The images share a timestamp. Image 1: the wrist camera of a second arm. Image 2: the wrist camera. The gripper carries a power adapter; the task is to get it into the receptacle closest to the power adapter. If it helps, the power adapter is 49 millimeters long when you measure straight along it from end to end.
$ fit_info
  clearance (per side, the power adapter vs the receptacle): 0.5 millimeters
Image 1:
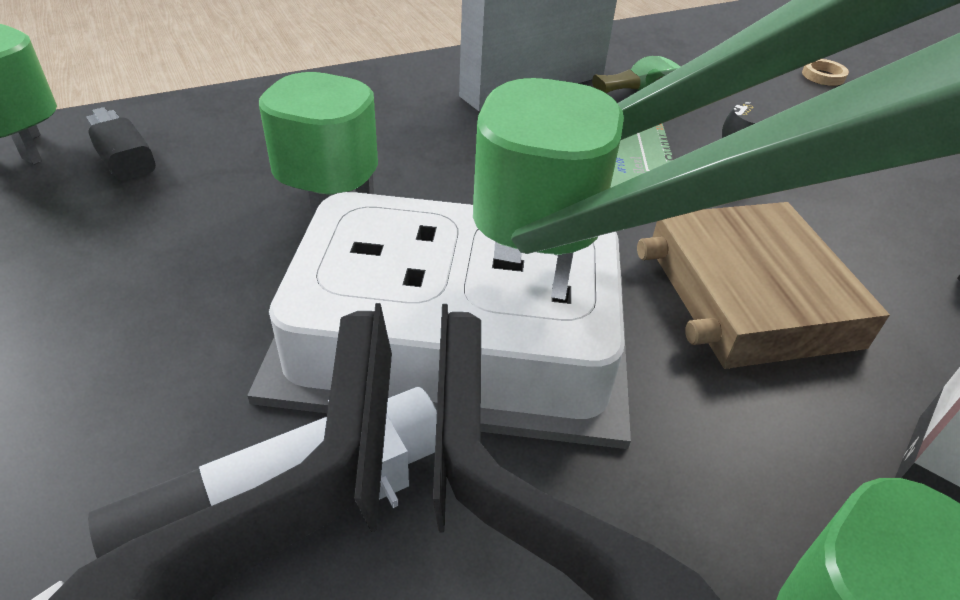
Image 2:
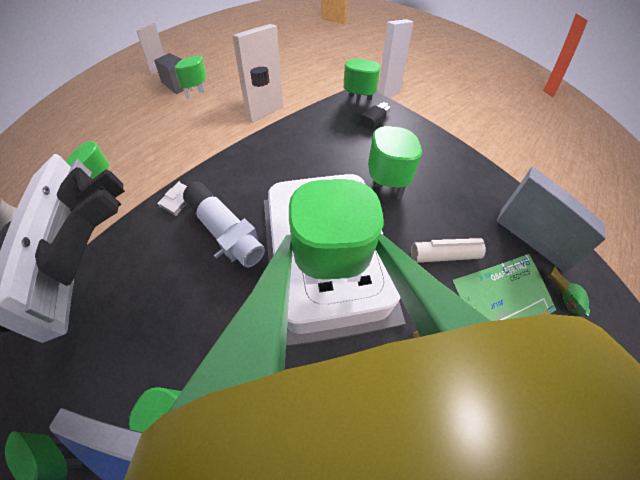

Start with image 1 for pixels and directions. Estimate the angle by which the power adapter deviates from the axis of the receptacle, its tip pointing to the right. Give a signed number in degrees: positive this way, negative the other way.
0
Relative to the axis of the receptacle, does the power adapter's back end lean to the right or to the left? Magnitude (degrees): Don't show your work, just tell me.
0°
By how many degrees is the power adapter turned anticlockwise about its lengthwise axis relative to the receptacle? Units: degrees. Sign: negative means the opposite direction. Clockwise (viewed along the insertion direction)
-6
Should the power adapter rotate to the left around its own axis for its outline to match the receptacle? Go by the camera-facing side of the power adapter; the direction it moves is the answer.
no
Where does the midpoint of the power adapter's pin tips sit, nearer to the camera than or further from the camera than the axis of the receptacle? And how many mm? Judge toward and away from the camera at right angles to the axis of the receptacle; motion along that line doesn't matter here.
6.5 mm nearer
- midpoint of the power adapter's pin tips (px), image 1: [532, 262]
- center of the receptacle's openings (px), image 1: [532, 266]
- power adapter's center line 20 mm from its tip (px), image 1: [539, 206]
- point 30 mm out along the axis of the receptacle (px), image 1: [542, 185]
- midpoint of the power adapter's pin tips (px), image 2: [331, 264]
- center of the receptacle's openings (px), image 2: [341, 268]
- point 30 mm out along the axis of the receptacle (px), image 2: [346, 240]
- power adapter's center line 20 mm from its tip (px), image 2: [332, 245]
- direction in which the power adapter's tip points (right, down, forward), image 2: [-0.01, 0.53, 0.85]
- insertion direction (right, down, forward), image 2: [-0.01, 0.53, 0.85]
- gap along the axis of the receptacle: 7.2 mm
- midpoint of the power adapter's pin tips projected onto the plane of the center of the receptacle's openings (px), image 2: [330, 270]
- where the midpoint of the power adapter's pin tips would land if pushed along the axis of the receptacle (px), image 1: [530, 280]
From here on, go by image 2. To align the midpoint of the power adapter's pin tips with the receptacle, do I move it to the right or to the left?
right
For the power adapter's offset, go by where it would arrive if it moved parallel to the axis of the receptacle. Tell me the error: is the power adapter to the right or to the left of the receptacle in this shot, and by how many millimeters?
To the left, 6.3 millimeters
